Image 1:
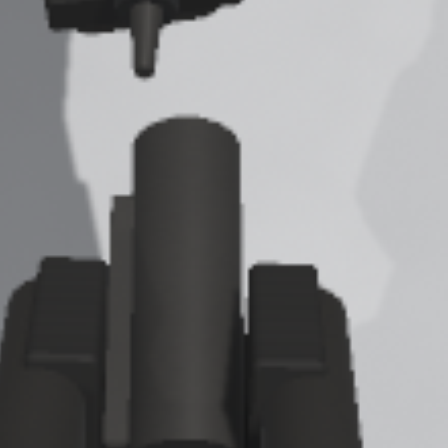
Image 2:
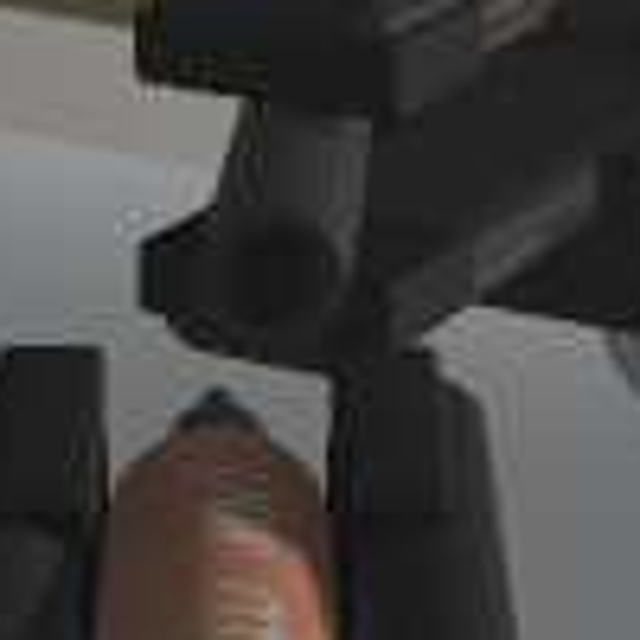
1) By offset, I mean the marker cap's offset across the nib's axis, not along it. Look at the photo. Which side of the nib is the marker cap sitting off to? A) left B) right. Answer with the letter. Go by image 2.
B

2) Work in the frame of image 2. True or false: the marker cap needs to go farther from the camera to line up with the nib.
True

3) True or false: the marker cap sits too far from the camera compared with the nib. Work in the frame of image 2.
False

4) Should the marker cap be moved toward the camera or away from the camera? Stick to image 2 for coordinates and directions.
away from the camera

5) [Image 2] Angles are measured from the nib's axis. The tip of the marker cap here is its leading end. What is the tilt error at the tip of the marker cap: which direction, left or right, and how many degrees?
Left, 5°
